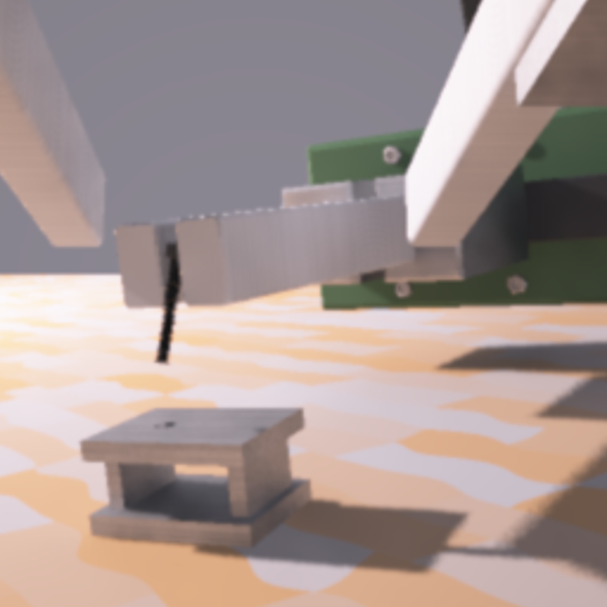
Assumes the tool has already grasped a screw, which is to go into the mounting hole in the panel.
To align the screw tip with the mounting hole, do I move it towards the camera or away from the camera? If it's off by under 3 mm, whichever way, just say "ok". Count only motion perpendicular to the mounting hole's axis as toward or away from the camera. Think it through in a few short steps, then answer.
Tip at (161, 363), mounting hole at (165, 425)
Gap along the axis ≈ 11.1 mm
Pushed straight in, it lands at (168, 424)
Its miss has a component of 0.3 px towards the camera
Scale that way ≈ 1.23 px/mm
Offset = 0.3 / 1.23 = 0.2 mm
Answer: ok
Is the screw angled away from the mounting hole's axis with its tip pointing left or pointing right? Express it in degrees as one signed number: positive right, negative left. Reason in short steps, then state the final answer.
Tip at (161, 363)
10 mm back along its center line: (170, 307)
If it were straight, that would be at (155, 307)
The difference has a component of 15.0 px right
At about 5.72 px/mm, that's 15.0 / 5.72 = 2.6 mm
Its rear end leans asin(2.6 / 10) = 15° that way, so its tip points left
Answer: -15
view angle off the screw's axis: 89°
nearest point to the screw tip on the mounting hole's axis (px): (158, 363)
